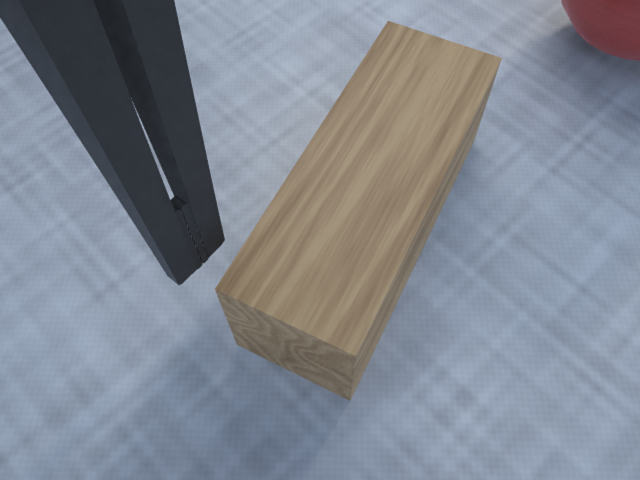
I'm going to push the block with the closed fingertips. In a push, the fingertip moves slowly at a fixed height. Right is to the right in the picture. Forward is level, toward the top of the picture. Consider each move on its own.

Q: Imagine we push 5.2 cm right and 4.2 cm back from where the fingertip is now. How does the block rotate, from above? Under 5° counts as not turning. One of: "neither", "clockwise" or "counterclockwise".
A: counterclockwise

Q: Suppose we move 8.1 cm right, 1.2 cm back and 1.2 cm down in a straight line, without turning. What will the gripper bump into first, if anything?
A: The block

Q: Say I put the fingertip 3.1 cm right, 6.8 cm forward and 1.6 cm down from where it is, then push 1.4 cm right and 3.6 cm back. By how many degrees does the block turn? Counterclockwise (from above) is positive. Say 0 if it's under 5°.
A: -12
